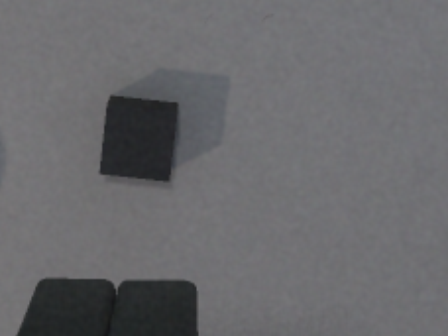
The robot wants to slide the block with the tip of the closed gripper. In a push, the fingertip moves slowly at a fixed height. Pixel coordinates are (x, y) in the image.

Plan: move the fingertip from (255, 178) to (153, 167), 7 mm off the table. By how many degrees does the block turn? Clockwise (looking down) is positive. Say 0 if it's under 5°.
36
